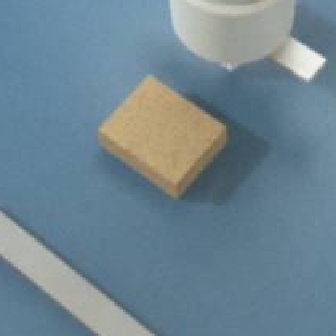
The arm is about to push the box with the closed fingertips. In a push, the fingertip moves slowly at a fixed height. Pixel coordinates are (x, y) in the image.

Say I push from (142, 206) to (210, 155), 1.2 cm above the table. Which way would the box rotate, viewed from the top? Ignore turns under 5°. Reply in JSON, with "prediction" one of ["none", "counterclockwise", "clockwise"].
{"prediction": "counterclockwise"}
